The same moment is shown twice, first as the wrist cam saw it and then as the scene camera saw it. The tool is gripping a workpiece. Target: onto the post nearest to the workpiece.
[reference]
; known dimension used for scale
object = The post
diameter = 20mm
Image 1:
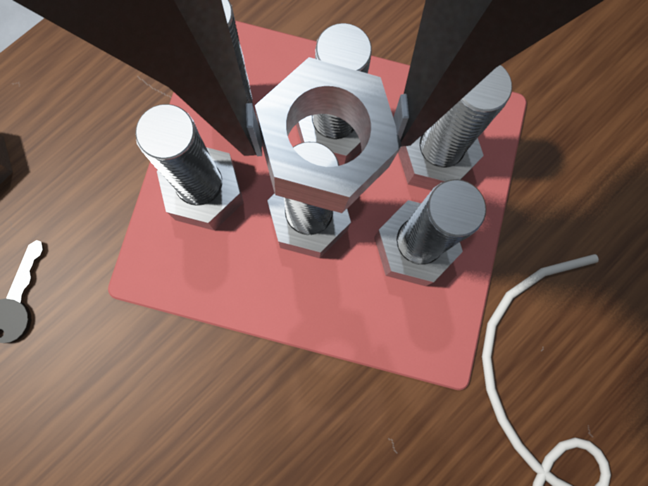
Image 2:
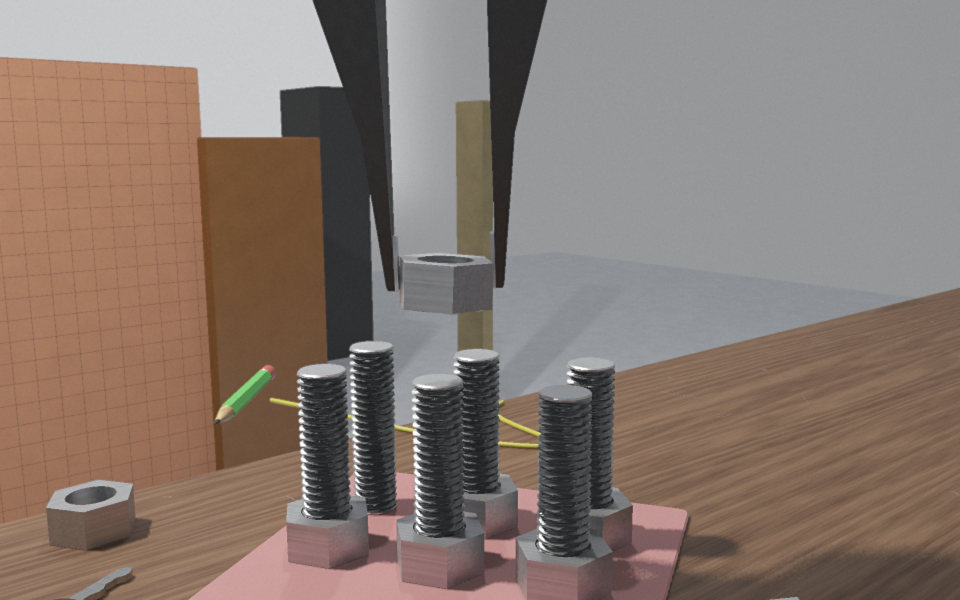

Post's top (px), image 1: (310, 168)
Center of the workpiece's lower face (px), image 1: (323, 149)
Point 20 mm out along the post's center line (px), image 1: (311, 147)
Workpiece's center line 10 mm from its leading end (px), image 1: (326, 136)
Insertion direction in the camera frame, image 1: [-0.03, 0.18, 0.98]
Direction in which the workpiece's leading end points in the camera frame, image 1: [-0.07, 0.18, 0.98]
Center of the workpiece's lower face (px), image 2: (444, 305)
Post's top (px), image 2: (437, 380)
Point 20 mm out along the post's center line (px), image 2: (437, 328)
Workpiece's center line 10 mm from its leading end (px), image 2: (445, 278)
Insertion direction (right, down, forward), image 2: [0.00, 0.98, 0.17]
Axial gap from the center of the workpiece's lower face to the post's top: 29.6 mm
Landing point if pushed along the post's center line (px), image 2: (445, 383)
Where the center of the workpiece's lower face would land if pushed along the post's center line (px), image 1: (320, 181)

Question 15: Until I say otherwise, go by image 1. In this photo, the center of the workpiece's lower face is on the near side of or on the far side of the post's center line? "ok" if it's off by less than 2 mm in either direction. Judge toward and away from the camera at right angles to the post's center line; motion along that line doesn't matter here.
Near side

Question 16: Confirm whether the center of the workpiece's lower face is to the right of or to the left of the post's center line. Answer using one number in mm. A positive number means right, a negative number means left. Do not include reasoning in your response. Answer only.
3.6

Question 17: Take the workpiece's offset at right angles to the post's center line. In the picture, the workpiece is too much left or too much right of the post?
Too much right

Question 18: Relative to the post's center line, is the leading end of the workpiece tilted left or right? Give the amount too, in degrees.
Left, 2 deg

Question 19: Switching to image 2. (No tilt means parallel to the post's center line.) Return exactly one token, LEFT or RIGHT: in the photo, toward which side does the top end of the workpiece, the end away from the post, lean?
RIGHT
